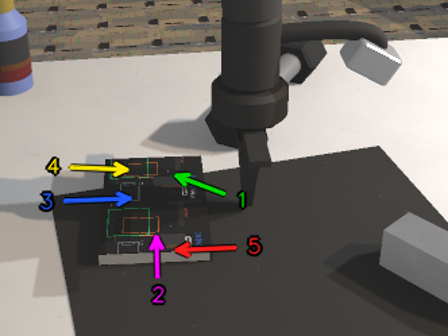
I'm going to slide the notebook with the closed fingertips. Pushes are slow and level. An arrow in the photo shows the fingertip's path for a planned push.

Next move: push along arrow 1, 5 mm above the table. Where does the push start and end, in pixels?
From (224, 193) to (176, 175)

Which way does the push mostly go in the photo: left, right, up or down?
left

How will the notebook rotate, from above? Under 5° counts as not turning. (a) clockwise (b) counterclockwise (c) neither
b
